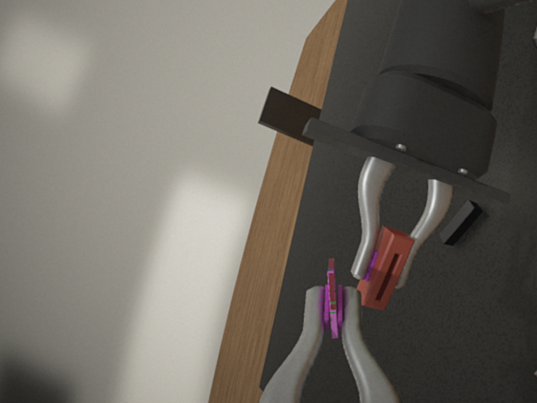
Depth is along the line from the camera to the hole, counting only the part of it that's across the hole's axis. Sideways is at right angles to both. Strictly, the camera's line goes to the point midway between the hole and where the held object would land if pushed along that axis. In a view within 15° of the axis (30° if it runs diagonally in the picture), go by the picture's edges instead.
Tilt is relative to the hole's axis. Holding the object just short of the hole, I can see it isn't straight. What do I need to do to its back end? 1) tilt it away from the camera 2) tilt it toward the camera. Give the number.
1
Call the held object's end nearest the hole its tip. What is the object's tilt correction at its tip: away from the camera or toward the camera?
The tip needs 15° toward the camera.
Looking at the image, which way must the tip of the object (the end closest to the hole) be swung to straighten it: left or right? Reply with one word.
left
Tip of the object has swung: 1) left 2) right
2
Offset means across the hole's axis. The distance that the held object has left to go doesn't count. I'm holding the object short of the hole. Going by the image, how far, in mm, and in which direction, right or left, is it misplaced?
22 mm, left
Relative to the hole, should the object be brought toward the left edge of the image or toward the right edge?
It should be brought toward the right edge.
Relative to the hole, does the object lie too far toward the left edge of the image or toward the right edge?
It lies too far toward the left edge.
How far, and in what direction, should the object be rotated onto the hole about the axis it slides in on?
24 degrees clockwise
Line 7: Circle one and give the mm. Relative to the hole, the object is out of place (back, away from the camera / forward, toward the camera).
Forward, toward the camera, 15 mm
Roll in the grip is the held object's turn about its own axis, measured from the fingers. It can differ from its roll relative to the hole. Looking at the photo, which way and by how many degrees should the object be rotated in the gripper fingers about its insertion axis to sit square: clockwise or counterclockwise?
clockwise, 5°
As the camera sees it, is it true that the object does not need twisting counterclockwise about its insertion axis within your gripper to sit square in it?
Yes
